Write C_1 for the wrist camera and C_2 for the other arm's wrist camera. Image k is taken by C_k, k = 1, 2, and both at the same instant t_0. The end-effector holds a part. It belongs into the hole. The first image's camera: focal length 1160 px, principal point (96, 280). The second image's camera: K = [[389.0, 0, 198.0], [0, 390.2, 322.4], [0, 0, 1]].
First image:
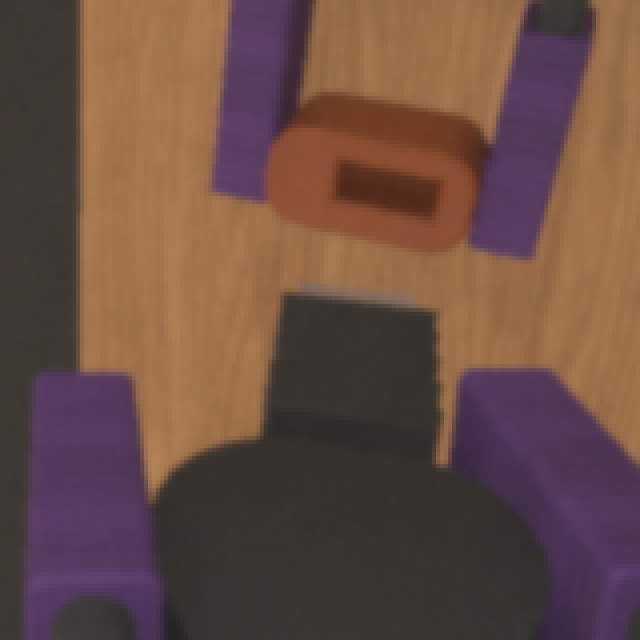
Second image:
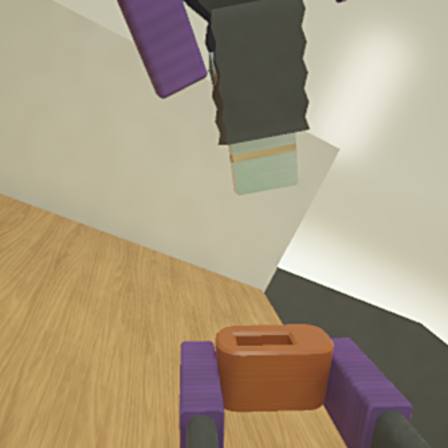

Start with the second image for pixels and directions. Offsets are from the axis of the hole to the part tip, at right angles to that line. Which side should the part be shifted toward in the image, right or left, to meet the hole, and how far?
Right, 2.5 mm
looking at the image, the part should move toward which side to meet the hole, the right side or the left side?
the right side
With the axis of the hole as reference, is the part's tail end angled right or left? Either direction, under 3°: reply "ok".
left
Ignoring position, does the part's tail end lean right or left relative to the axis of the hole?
left
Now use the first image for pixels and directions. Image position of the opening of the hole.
(385, 192)
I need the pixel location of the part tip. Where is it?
(354, 305)
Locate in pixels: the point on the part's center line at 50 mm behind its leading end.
(338, 556)
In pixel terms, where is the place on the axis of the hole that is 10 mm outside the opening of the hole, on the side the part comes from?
(375, 215)
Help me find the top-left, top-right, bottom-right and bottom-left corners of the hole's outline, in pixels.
(339, 162), (441, 183), (432, 222), (332, 200)
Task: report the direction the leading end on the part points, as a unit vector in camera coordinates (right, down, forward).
[0.22, -0.48, 0.85]
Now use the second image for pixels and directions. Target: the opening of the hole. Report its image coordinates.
(263, 338)
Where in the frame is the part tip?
(265, 189)
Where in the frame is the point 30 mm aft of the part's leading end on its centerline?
(252, 46)
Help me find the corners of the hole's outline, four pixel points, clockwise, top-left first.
(235, 333), (288, 332), (294, 343), (237, 344)
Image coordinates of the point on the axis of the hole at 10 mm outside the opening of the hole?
(266, 307)
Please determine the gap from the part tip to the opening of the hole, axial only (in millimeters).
42.9 mm
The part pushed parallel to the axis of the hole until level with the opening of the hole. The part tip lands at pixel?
(255, 340)
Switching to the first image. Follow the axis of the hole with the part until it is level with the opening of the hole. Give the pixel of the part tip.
(404, 189)
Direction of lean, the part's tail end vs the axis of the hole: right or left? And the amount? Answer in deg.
right, 9.2°
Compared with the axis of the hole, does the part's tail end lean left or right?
right
